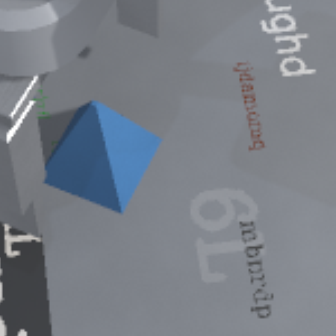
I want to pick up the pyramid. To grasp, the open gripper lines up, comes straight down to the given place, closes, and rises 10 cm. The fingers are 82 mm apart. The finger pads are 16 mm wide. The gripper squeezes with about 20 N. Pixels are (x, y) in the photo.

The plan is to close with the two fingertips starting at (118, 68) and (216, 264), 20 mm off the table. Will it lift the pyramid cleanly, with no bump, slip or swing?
No
